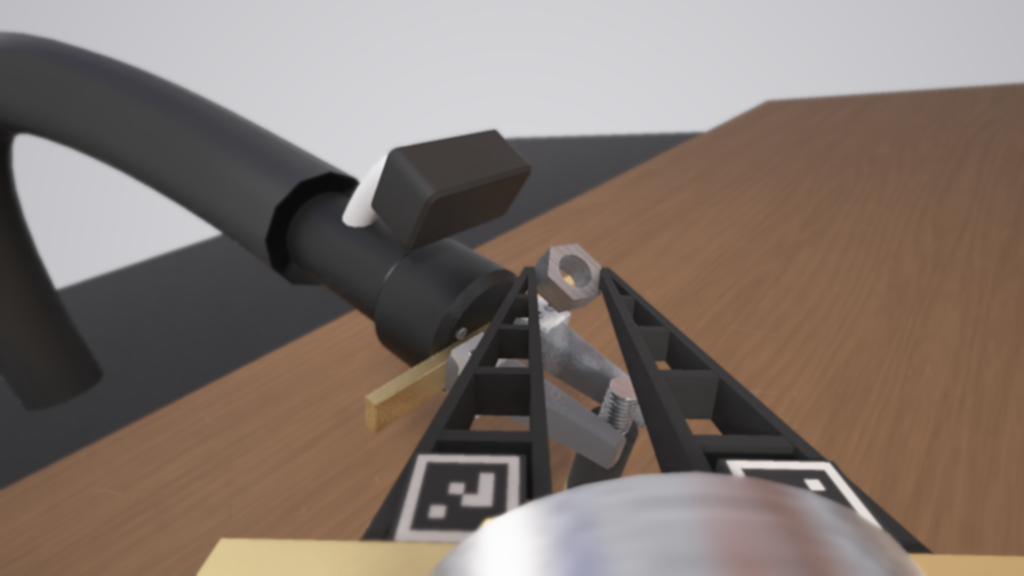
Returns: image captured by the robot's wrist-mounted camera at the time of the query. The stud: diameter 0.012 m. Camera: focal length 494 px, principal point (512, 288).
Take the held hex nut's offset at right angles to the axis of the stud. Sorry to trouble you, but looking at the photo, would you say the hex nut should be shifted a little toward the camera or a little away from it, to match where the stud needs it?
toward
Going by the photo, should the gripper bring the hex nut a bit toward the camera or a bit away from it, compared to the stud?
A bit toward the camera, 5.8 mm.
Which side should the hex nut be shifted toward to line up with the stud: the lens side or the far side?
the lens side
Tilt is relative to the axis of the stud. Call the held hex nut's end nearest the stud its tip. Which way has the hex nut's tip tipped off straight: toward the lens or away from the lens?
Away from the lens, by 20.0°.
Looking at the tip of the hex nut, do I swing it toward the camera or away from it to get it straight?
Toward
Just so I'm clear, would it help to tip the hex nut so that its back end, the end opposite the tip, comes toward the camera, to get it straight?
No
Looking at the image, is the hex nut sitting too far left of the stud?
Yes
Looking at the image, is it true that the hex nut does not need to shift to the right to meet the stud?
No
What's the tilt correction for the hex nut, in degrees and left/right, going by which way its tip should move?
24.3° right
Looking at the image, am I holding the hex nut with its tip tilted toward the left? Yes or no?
Yes
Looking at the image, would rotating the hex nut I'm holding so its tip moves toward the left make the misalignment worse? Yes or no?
Yes
